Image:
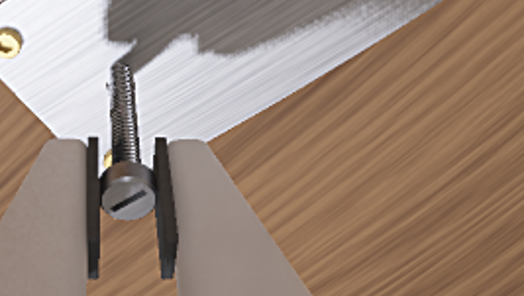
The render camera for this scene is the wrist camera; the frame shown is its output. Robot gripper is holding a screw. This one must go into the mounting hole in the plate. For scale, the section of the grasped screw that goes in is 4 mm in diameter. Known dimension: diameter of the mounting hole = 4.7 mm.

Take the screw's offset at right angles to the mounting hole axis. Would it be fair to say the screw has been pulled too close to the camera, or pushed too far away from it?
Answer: pulled

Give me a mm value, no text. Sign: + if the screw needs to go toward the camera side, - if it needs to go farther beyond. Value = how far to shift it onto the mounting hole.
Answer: -3

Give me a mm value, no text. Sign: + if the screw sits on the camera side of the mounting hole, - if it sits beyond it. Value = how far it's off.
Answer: 3

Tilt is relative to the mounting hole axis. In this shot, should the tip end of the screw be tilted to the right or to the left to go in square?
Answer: It should be tilted to the right.

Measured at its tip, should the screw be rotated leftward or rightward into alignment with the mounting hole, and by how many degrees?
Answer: Rightward, 6°
